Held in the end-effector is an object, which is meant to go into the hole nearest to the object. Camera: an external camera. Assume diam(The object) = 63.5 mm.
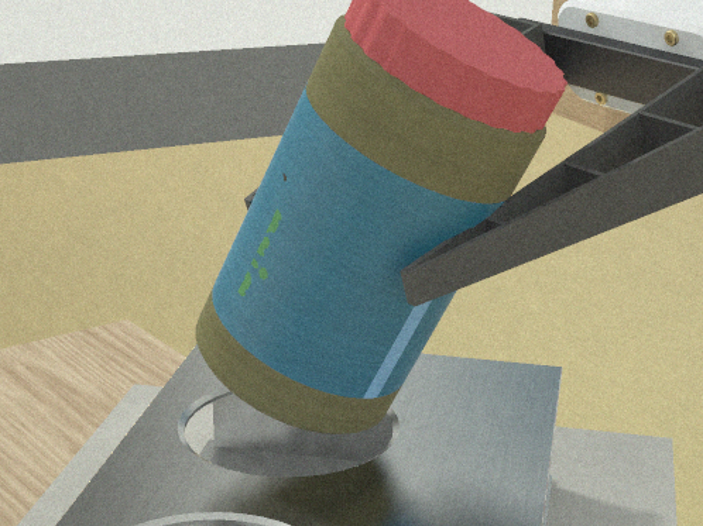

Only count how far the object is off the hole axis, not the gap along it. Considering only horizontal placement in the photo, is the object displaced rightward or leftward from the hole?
It's displaced rightward.

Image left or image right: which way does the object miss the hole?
Image right

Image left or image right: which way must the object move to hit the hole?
Image left

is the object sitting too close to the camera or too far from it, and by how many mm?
too close to the camera, 7 mm

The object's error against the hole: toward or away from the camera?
Toward

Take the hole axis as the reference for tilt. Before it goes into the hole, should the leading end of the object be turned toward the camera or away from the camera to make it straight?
toward

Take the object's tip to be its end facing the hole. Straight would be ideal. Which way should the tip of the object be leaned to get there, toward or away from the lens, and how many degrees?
Toward the lens, 9°

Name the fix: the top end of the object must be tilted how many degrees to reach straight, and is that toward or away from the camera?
9 degrees away from the camera

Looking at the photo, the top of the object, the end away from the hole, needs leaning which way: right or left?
left

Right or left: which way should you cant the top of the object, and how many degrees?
Left, 24 degrees
